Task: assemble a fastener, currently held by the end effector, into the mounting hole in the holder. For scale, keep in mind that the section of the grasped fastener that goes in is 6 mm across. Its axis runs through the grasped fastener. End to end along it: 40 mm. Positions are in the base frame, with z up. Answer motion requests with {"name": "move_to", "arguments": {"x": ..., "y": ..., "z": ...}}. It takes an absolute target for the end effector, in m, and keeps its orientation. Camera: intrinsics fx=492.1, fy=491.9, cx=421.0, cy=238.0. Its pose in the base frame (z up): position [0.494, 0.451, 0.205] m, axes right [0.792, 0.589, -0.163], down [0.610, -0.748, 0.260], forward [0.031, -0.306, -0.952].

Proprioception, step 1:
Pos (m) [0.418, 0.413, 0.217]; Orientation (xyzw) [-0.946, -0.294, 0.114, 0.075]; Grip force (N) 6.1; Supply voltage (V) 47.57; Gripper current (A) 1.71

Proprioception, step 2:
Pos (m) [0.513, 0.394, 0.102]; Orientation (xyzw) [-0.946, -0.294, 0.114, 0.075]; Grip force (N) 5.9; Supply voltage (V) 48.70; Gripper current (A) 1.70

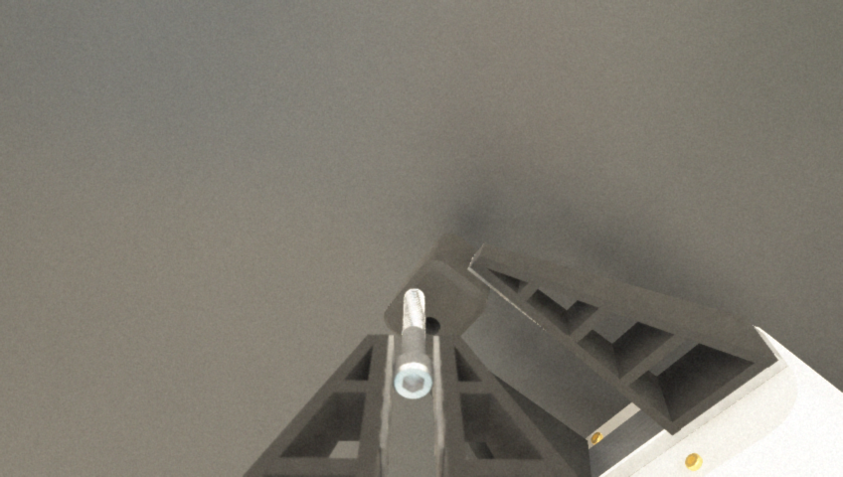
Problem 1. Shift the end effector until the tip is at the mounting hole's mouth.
{"name": "move_to", "arguments": {"x": 0.523, "y": 0.388, "z": 0.098}}
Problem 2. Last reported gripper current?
1.70 A
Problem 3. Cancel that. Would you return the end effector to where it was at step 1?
{"name": "move_to", "arguments": {"x": 0.418, "y": 0.413, "z": 0.217}}
